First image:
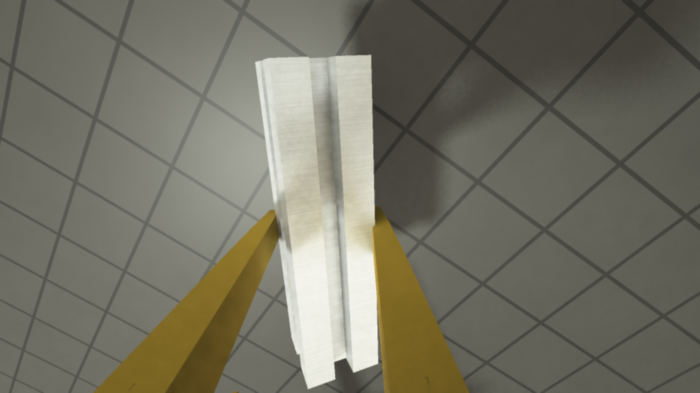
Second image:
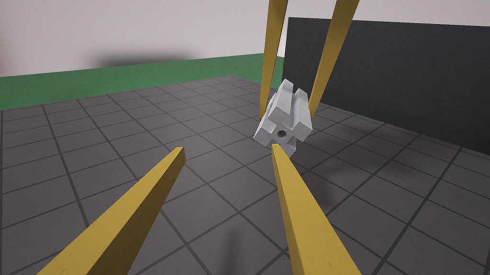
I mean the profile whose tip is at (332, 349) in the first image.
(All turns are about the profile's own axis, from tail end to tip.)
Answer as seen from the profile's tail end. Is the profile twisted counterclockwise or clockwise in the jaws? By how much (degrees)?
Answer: 22.3° counterclockwise
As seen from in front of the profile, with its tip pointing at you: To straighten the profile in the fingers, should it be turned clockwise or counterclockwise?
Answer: Counterclockwise
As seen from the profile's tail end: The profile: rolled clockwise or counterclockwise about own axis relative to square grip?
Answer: Counterclockwise
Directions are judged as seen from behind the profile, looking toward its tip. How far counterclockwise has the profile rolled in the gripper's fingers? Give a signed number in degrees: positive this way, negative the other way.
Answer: +22.3
